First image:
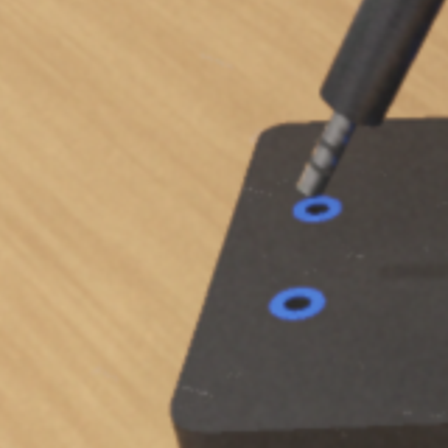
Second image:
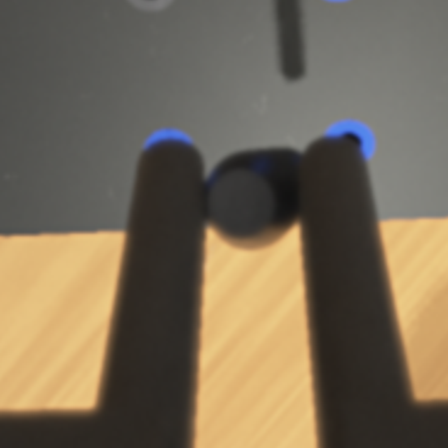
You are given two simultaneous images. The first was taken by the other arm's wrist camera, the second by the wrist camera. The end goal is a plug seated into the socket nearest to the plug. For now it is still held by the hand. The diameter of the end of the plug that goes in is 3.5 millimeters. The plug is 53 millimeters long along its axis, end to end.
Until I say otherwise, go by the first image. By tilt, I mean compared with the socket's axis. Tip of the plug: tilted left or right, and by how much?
Left by 30°
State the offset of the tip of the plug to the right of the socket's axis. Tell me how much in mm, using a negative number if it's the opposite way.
+3.7
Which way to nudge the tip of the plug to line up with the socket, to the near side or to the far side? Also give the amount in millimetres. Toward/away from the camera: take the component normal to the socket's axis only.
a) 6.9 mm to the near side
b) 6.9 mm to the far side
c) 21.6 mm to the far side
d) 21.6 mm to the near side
a
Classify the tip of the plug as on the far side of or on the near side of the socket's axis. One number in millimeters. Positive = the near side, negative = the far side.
-6.9
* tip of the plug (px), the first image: [308, 192]
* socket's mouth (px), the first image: [297, 303]
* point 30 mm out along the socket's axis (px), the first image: [262, 94]
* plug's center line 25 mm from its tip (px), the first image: [388, 30]
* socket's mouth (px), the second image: [348, 143]
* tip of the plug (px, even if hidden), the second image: [292, 180]
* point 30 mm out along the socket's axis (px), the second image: [352, 277]
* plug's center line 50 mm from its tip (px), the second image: [244, 202]
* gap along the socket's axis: 12.7 mm
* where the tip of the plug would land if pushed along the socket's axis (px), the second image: [295, 131]
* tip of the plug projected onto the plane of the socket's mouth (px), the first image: [320, 273]
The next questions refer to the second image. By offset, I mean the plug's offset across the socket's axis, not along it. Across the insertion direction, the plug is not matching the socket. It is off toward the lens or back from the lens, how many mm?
Toward the lens, 1.7 mm.
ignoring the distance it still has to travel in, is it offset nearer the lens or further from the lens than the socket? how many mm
nearer the lens, 1.7 mm
